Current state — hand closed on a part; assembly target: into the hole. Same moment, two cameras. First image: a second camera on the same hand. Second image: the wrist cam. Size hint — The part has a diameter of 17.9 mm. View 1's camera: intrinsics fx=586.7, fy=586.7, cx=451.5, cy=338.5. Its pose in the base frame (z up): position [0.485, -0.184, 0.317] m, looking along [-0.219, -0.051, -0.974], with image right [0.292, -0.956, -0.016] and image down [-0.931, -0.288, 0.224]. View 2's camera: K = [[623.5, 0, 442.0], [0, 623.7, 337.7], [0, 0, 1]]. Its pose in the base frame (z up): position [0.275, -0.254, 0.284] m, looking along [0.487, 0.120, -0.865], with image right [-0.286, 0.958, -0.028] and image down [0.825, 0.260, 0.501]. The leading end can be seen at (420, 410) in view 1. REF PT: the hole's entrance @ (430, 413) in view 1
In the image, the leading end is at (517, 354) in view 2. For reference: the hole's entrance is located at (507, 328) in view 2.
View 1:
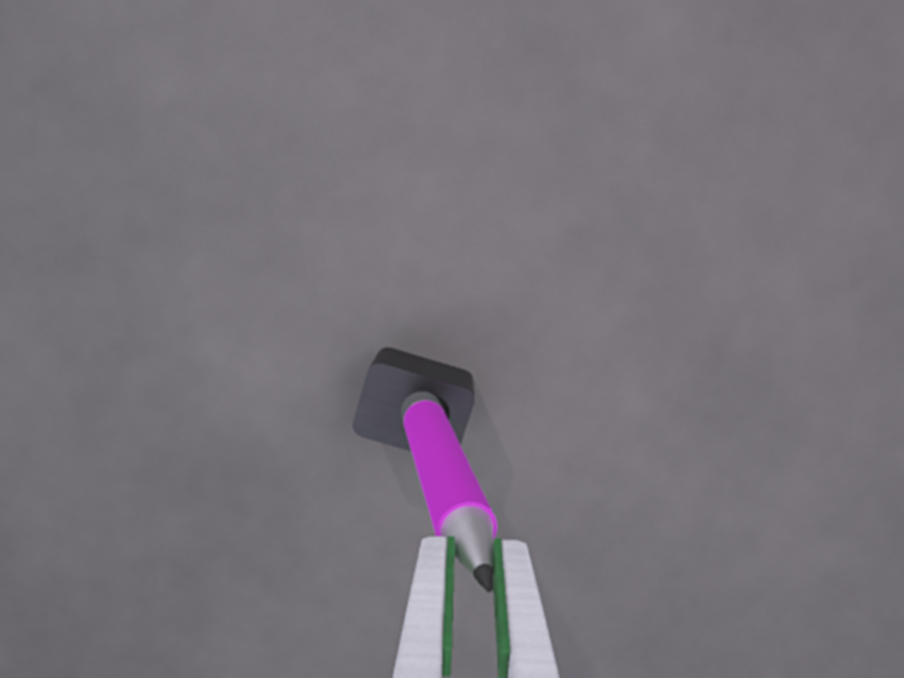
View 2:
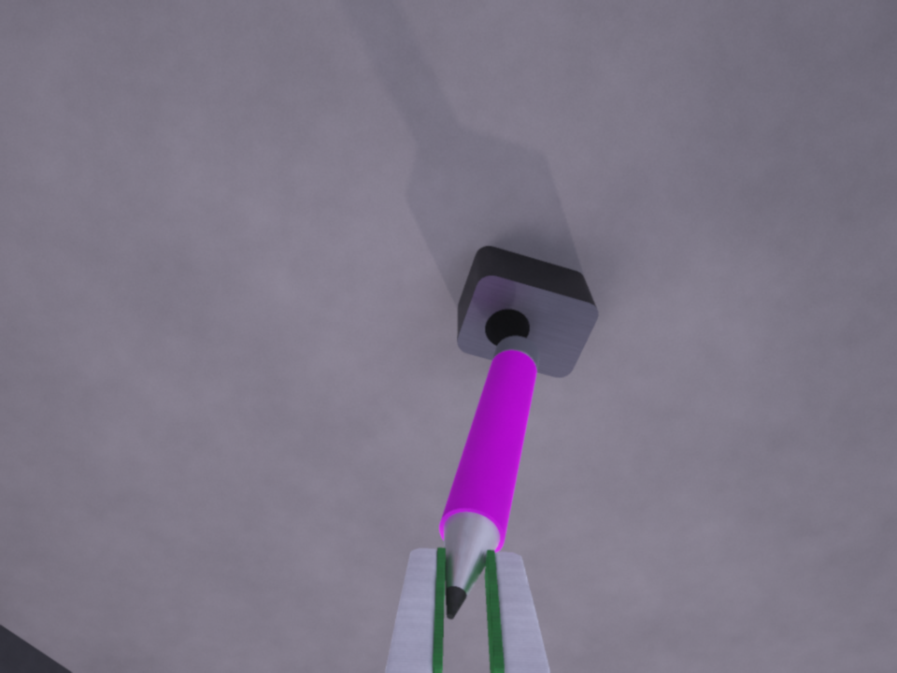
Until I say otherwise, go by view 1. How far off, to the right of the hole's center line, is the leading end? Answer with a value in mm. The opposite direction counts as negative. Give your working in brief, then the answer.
Leading end at (420, 410), hole at (430, 413)
Gap along the axis ≈ 11.1 mm
Pushed straight in, it lands at (422, 401)
Its miss has a component of 9.7 px left
Scale that way ≈ 2.15 px/mm
Offset = 9.7 / 2.15 = 4.5 mm
So: -4.5
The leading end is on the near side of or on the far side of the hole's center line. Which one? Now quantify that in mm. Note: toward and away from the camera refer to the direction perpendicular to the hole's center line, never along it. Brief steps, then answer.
View 1: leading end at (420, 410), hole at (430, 413)
View 2: leading end at (517, 354), hole at (507, 328)
Let g be the gap along the axis, d the offset away from view 1's camera, and s the offset to the right in view 1
s ≈ -4.5 mm
In view 1 it looks -0.8 mm out along the axis: 0.35 g + 0.94 d + 0.02 s = -0.8
In view 2 it looks 10.8 mm out along the axis: 0.49 g - 0.82 d - 0.28 s = 10.8
Solving: g = 11.2 mm, d = -4.9 mm
So: near side, 4.9 mm
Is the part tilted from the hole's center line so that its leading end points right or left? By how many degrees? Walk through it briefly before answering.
Leading end at (420, 410)
50 mm back along its center line: (439, 458)
If it were straight, that would be at (411, 457)
The difference has a component of 27.9 px right
At about 2.76 px/mm, that's 27.9 / 2.76 = 10.1 mm
Its rear end leans asin(10.1 / 50) = 12° that way, so its leading end points left
So: left, 12 deg
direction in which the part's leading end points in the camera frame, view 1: [-0.19, -0.24, 0.95]
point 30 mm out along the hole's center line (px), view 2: (512, 368)
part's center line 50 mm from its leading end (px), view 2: (498, 428)
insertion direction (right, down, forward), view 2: [0.03, -0.50, 0.86]
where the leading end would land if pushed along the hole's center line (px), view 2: (515, 340)
